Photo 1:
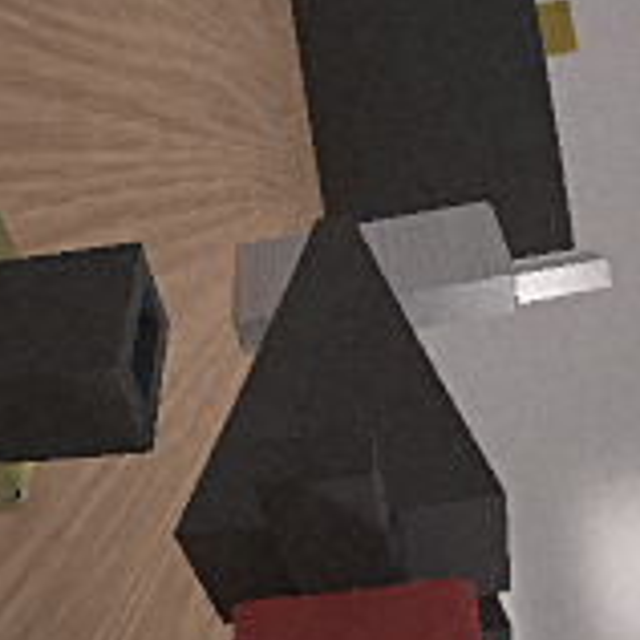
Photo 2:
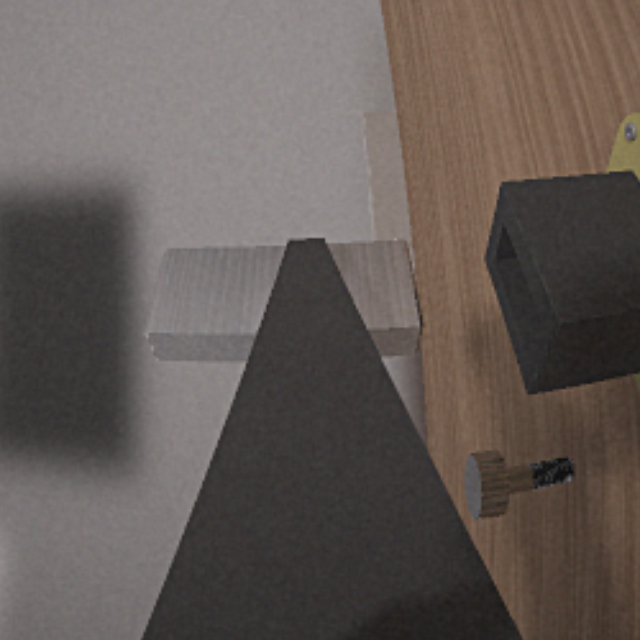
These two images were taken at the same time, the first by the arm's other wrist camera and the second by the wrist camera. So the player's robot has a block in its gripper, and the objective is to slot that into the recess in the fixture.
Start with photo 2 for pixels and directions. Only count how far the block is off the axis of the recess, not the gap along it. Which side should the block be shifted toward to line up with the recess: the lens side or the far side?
the lens side

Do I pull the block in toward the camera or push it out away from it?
Pull it in toward the camera, 6 mm.
